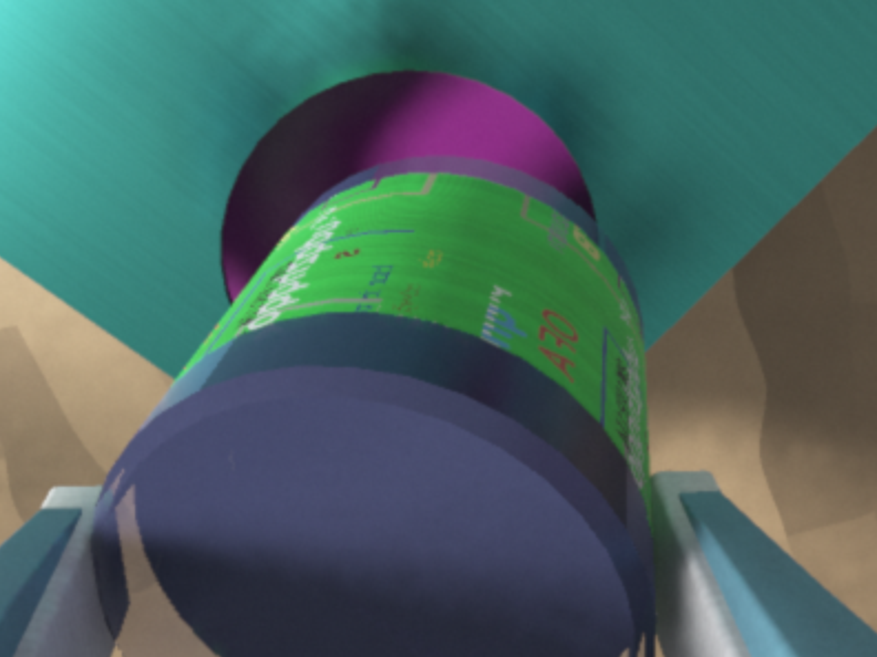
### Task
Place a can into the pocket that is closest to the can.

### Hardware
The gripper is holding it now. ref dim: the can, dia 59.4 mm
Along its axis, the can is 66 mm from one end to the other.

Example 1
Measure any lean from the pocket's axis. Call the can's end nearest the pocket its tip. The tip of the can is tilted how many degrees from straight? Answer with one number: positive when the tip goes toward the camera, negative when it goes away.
+3°
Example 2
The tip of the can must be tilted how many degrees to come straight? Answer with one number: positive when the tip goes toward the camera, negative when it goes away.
-3°
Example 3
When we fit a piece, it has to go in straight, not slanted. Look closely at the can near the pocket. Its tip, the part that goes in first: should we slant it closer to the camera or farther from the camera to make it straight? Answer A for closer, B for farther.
B
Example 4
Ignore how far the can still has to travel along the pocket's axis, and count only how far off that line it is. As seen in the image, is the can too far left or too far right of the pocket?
Too far right
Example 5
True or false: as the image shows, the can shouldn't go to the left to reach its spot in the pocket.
False
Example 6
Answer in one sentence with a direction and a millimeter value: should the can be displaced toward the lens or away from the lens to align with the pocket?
It should be displaced 6.3 mm toward the lens.
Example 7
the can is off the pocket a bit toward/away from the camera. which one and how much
away, 6.3 mm
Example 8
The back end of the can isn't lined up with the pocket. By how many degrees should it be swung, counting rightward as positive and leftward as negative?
+11°
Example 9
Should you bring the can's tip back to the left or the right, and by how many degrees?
The left, 11°
